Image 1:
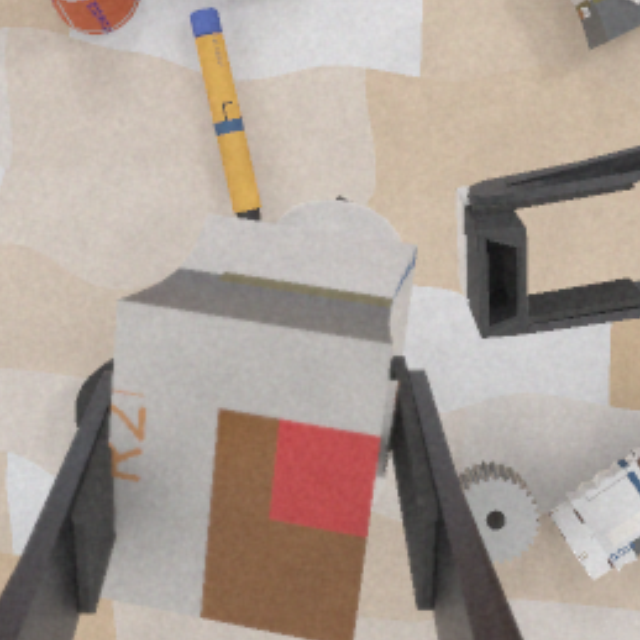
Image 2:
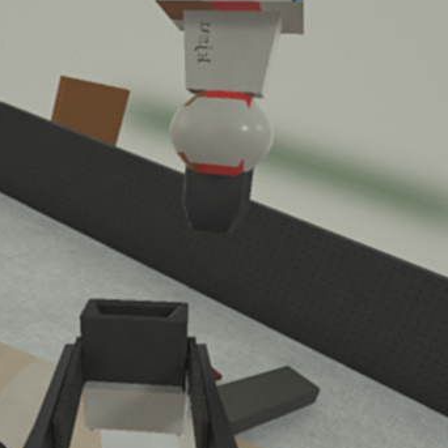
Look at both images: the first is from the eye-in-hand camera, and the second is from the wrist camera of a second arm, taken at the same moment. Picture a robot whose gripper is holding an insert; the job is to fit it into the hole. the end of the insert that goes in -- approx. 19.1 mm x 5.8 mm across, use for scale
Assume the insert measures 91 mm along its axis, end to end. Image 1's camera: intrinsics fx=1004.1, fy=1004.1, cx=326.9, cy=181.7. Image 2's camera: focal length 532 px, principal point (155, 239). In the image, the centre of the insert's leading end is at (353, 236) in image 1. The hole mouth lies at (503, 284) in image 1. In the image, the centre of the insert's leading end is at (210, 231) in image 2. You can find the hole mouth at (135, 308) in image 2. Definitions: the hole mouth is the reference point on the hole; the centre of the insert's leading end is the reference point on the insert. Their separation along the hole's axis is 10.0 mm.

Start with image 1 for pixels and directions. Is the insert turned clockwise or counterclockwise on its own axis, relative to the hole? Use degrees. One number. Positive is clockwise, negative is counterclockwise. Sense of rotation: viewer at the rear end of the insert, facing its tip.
10

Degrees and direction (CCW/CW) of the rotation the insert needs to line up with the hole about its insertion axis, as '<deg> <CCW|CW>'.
10 CCW

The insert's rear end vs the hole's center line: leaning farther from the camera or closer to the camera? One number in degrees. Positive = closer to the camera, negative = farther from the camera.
7

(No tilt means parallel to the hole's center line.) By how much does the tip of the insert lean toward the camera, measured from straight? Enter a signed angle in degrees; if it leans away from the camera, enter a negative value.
-7°

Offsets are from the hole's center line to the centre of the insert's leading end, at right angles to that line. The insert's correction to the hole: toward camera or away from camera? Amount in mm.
Away from camera, 24 mm.

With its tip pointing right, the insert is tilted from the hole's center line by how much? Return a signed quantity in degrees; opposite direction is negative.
9

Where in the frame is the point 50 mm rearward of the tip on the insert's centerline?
(306, 333)

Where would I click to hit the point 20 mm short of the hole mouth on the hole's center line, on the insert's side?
(524, 325)

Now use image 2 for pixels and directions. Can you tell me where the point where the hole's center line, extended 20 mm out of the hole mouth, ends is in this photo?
(134, 225)

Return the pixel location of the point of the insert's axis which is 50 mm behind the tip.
(230, 44)

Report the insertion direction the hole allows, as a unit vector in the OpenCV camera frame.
[0.00, 0.95, 0.31]

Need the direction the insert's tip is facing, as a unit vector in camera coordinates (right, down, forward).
[-0.09, 0.99, 0.14]

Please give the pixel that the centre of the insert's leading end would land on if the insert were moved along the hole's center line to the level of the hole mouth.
(209, 264)

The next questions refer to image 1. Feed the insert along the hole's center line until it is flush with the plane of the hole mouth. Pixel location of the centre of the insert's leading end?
(350, 219)

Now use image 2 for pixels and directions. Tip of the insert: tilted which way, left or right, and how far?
5° to the left

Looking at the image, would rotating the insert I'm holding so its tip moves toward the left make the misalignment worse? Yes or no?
Yes
